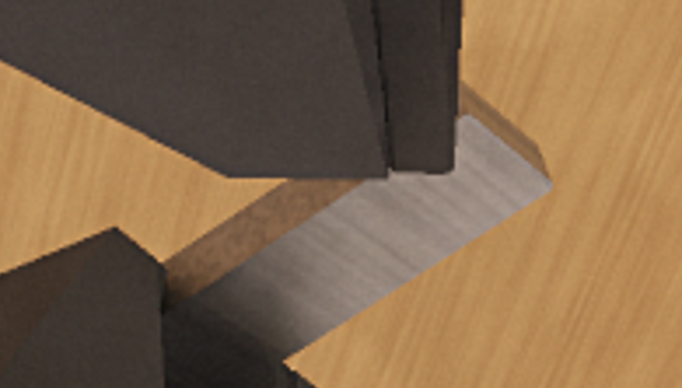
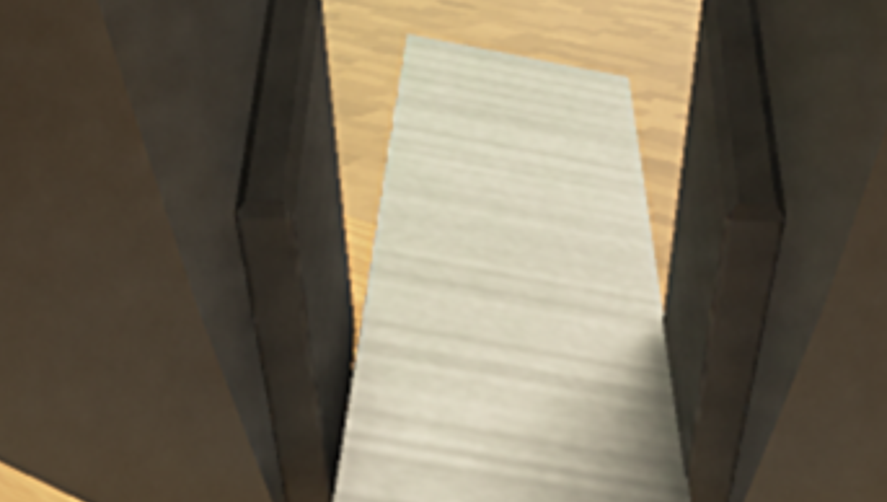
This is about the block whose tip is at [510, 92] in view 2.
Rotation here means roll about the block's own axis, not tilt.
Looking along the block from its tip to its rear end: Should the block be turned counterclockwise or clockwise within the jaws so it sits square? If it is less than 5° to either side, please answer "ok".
clockwise

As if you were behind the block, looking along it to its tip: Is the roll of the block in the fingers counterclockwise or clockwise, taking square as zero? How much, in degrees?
clockwise, 11.2°

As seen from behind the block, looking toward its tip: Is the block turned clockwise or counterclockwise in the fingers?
clockwise

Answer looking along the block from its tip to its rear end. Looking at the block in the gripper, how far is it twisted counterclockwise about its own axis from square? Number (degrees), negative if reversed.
11.2
